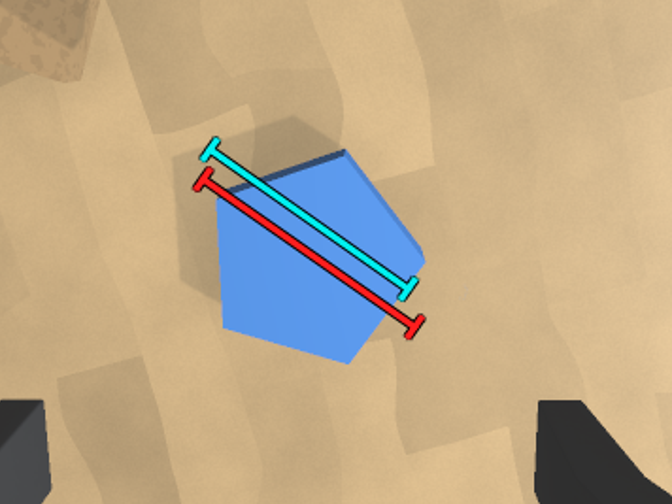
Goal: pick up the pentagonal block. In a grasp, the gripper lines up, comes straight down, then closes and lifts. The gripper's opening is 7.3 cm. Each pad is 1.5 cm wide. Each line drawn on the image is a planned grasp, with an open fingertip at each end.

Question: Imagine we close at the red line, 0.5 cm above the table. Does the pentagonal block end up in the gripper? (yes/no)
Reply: yes
